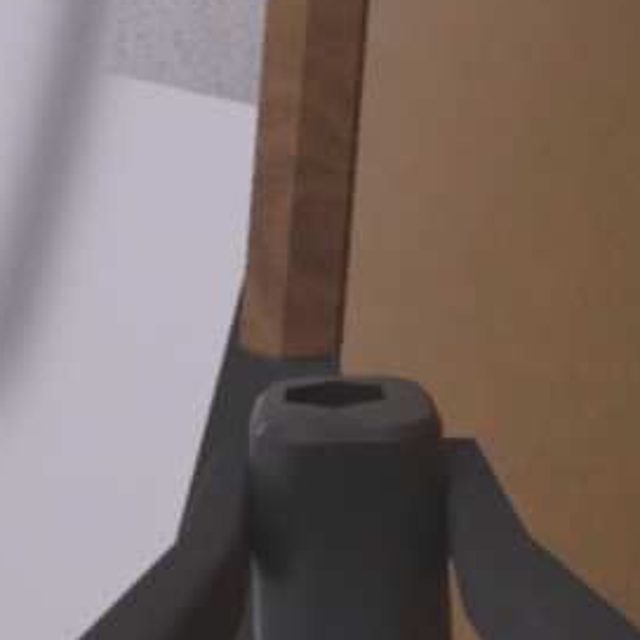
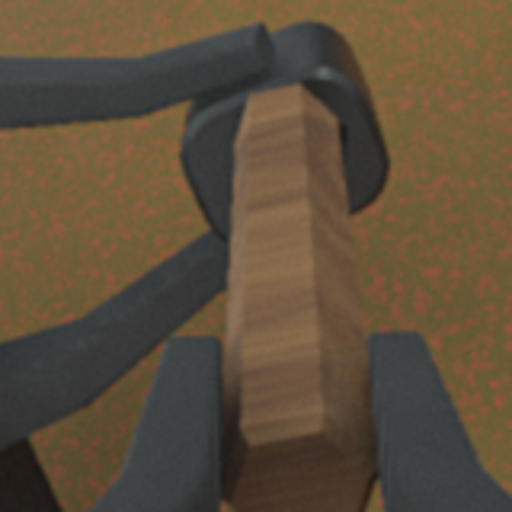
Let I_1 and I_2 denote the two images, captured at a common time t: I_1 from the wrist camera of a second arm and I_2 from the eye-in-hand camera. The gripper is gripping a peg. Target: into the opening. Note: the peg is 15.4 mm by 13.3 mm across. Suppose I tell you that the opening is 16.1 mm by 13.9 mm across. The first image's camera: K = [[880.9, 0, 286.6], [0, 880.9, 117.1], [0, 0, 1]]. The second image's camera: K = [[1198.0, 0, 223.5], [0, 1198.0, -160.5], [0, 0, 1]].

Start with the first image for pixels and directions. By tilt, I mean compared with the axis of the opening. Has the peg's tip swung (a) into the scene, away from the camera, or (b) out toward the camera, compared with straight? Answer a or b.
a
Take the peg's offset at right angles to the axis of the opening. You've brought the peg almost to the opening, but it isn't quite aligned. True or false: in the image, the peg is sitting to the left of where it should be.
True
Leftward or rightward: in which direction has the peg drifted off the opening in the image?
Leftward
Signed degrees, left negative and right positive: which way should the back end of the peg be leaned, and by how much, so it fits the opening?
-7°
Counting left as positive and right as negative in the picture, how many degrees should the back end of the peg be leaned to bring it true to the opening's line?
7°
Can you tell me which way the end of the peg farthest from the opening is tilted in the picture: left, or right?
Right
